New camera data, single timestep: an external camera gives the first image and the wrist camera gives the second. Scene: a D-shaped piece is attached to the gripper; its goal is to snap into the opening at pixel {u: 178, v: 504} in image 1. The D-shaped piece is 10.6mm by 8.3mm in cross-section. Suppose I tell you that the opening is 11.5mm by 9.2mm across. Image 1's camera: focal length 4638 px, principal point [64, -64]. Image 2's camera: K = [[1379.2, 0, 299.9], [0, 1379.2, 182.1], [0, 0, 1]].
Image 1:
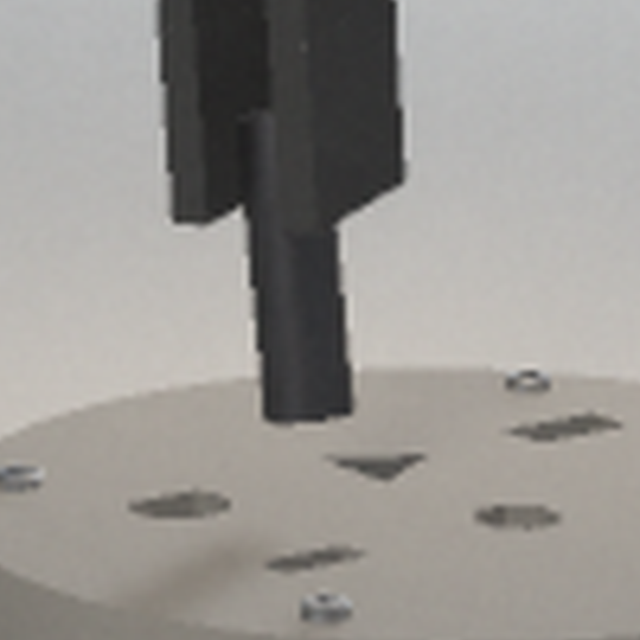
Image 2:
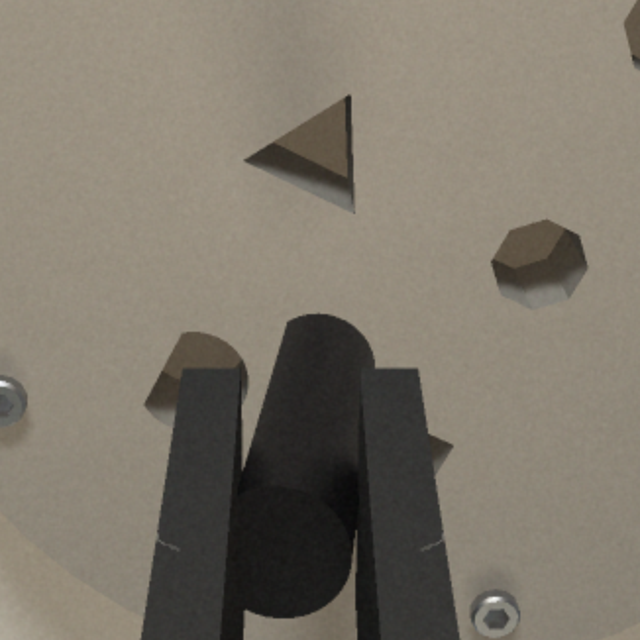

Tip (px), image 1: [307, 415]
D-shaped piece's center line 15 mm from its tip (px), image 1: [293, 280]
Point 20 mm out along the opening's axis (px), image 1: [177, 327]
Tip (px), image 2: [319, 366]
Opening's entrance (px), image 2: [193, 382]
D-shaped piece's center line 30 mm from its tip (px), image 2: [283, 526]
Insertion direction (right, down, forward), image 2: [-0.03, -0.33, 0.94]
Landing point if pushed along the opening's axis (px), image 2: [314, 321]
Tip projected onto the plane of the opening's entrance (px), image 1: [307, 503]
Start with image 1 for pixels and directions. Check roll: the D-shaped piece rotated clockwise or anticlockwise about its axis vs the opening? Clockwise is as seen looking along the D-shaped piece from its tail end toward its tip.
Anticlockwise
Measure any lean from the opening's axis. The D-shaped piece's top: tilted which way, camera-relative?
Away from the camera.
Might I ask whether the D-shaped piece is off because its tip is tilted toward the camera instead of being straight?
Yes
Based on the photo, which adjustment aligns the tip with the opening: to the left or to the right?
Left
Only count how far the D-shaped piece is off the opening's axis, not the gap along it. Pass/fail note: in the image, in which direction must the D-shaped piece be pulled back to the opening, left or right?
Left
